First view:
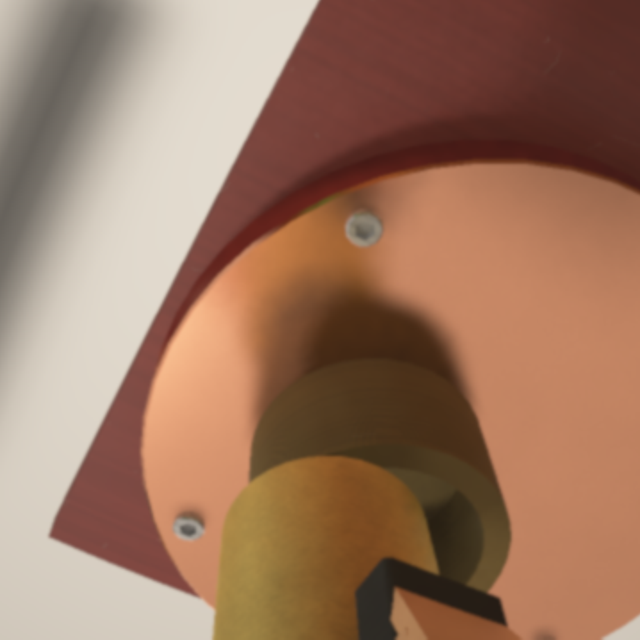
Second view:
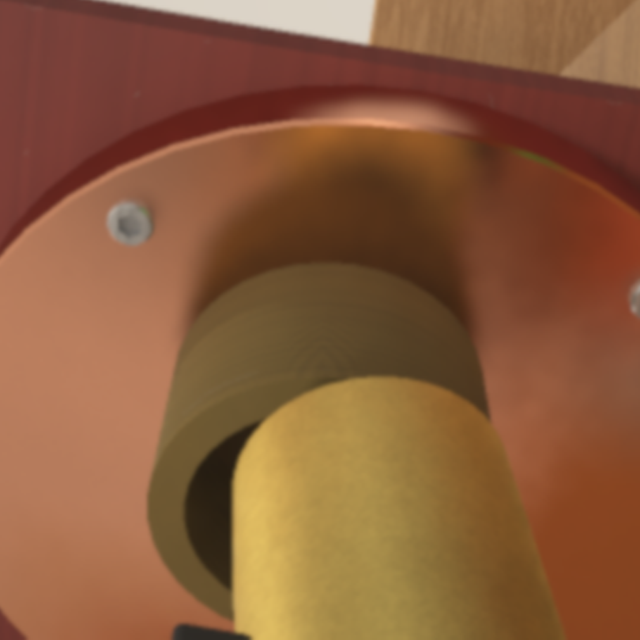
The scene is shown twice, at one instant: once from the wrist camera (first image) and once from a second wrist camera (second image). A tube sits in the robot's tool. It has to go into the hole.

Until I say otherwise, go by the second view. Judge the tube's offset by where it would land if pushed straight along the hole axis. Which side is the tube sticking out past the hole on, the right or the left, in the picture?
right

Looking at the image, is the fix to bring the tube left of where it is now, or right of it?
The fix is to bring it left.

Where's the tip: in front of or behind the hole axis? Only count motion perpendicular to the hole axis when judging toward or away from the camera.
in front

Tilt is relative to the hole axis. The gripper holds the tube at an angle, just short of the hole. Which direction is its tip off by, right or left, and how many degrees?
Left, 5 degrees

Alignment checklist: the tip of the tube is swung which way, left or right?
left
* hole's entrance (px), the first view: [379, 552]
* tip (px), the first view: [324, 542]
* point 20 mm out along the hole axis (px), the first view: [388, 629]
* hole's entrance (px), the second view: [325, 522]
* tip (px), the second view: [372, 490]
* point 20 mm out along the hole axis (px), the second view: [322, 626]
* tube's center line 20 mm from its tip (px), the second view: [390, 599]
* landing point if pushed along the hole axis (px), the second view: [371, 450]
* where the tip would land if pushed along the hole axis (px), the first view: [323, 512]
